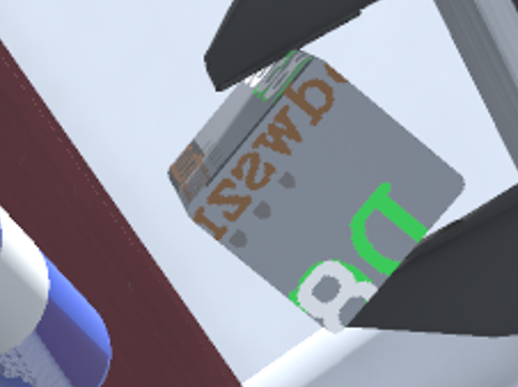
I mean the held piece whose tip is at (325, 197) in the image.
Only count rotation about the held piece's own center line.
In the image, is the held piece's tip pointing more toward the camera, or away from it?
Toward
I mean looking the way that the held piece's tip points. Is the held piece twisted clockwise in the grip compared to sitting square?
Yes
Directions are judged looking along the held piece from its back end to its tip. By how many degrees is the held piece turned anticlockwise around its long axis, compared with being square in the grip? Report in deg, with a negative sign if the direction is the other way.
-23
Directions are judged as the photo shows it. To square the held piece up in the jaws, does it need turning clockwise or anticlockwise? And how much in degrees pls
23 degrees clockwise
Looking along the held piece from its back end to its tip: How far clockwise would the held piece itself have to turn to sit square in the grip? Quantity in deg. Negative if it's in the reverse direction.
-23
